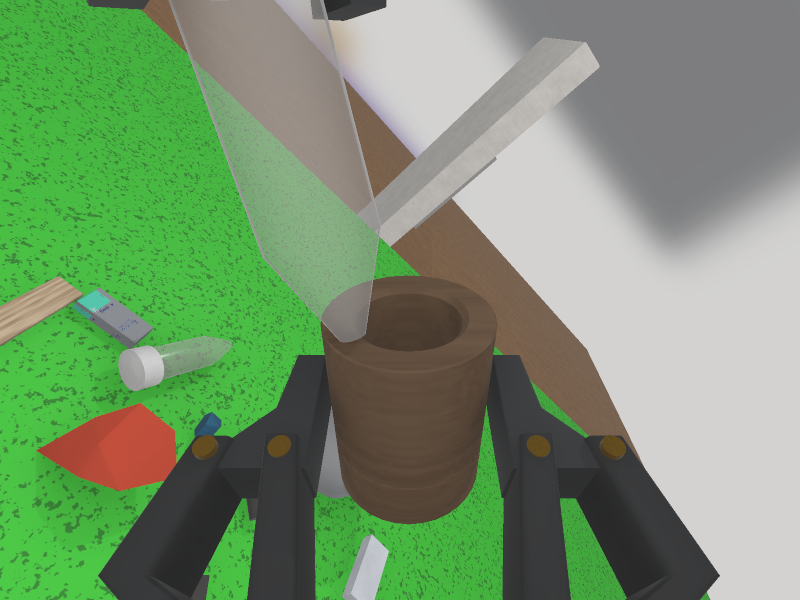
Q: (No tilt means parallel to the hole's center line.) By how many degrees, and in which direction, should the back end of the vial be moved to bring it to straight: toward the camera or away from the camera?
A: 13°, toward the camera

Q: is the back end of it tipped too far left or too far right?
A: left

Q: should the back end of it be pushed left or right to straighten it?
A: right

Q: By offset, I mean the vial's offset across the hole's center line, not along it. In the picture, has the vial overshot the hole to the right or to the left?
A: It has overshot to the left.

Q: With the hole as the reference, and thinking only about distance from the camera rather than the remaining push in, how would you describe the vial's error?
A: Closer to the camera than the target

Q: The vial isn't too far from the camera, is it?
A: No, it isn't.
